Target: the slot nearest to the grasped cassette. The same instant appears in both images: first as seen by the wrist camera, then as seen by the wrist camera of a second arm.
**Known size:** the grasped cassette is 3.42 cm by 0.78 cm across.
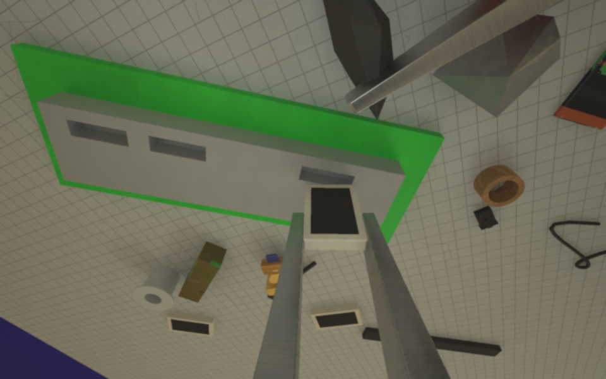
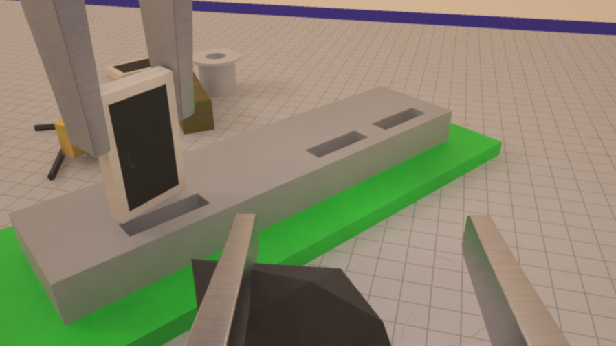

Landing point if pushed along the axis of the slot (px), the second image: (152, 210)

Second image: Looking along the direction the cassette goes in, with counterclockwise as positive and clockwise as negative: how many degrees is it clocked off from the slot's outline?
12°
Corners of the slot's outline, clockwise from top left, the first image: (302, 166), (354, 176), (350, 189), (298, 179)

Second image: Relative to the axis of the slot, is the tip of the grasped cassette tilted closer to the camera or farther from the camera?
Farther

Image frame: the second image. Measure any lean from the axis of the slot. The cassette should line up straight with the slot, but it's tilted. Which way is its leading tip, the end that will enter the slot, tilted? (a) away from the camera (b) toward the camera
a
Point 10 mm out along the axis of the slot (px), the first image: (327, 186)
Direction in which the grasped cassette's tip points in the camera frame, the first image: [0.03, -0.53, 0.85]
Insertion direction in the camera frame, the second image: [0.01, 0.87, 0.50]
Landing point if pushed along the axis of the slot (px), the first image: (329, 185)
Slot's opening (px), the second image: (165, 213)

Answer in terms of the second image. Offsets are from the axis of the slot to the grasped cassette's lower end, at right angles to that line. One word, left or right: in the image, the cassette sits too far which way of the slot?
left
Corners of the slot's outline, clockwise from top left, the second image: (118, 224), (197, 192), (209, 203), (130, 236)
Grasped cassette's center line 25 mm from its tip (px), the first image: (331, 209)
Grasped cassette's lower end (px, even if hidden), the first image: (329, 188)
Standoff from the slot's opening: 4 mm
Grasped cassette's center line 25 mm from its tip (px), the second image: (142, 154)

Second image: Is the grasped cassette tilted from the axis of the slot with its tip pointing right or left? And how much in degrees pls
1 deg left
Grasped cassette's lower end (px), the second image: (151, 203)

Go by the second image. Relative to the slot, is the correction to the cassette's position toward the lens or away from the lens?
Toward the lens

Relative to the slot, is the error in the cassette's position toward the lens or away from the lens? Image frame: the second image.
Away from the lens
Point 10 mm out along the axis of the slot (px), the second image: (162, 194)
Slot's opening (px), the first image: (326, 178)
